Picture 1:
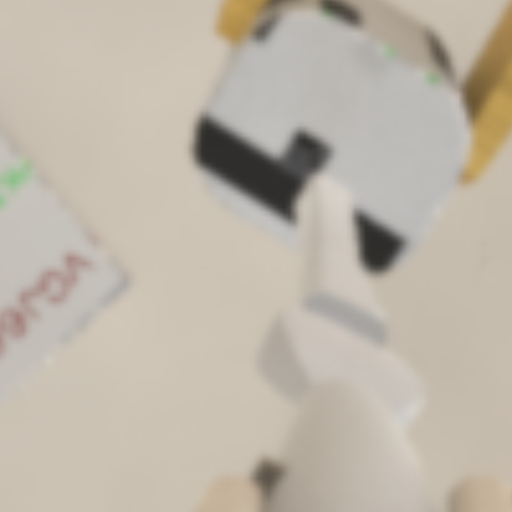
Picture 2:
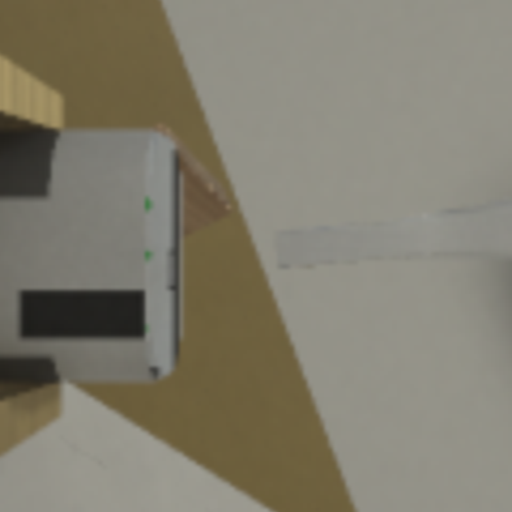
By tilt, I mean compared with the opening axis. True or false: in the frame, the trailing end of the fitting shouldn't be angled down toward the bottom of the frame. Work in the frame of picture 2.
False
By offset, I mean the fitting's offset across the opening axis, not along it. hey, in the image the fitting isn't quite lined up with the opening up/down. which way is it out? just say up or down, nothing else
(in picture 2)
up
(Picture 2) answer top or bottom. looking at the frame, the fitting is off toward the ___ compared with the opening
top
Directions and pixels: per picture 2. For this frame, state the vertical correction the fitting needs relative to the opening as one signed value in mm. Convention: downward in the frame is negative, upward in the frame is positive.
-2 mm
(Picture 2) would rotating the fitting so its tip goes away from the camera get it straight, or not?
yes
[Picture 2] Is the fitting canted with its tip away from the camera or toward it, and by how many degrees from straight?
Tip toward the camera, 2°
